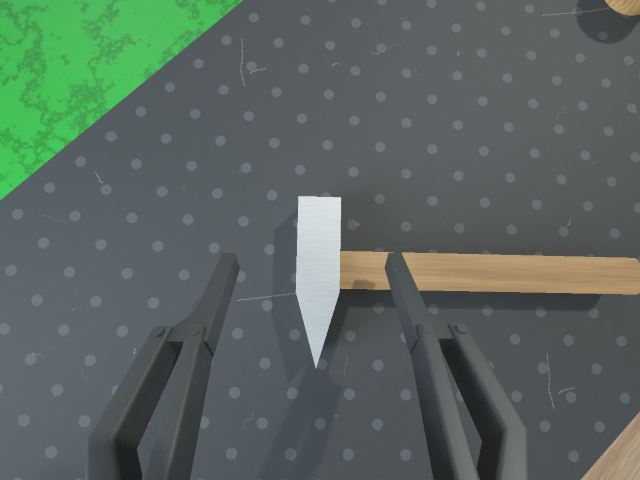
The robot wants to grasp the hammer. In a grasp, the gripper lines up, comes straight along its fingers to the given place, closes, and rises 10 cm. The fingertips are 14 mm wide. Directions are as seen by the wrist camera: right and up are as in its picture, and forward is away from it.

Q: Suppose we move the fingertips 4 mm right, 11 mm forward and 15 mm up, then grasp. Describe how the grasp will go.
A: It's held firmly, and lifts cleanly.

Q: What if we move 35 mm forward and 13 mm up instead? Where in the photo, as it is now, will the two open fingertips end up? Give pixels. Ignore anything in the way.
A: [253, 240] and [374, 240]

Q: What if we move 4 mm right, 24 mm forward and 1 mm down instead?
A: [254, 259] and [382, 259]

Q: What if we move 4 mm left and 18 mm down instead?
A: [231, 291] and [379, 290]

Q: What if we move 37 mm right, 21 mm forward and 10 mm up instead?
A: [302, 243] and [431, 243]

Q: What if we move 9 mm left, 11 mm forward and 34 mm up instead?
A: [228, 205] and [367, 206]
